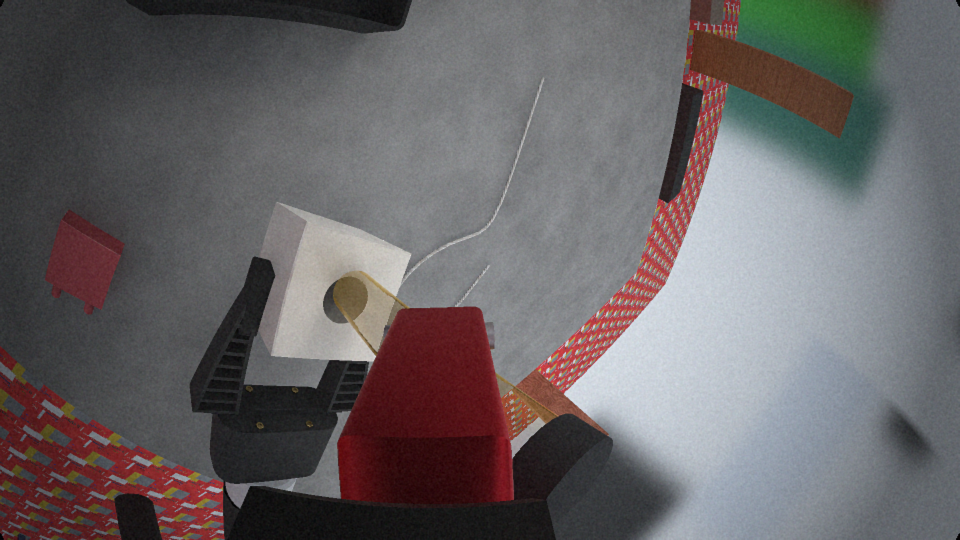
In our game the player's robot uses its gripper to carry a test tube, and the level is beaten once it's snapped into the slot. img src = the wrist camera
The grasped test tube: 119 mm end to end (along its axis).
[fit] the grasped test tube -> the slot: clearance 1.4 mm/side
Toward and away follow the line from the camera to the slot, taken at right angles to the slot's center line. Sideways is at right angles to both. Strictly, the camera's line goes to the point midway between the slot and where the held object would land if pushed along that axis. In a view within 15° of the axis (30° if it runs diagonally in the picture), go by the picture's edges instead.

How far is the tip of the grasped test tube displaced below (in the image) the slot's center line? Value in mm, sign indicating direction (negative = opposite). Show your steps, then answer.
Leading end at (354, 291), slot at (346, 300)
Gap along the axis ≈ 3.6 mm
Pushed straight in, it lands at (350, 288)
Its miss has a component of 11.8 px toward the top of the picture
Scale that way ≈ 2.2 px/mm
Offset = 11.8 / 2.2 = 5.4 mm
So: -5.4
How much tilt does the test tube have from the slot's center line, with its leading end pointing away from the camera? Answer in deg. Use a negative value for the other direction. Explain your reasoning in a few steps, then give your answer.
If it were straight, the test tube would be seen about 35° from end-on
It's seen about 27° from end-on
Its tail end leans 35 - 27 = 8° nearer to the camera, so its leading end points further from the camera
So: 8
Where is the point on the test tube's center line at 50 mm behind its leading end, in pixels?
(404, 343)
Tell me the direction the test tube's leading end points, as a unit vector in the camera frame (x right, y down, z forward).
[-0.62, -0.28, 0.73]
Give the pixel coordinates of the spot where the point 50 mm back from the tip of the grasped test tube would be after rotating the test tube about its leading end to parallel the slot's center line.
(421, 344)
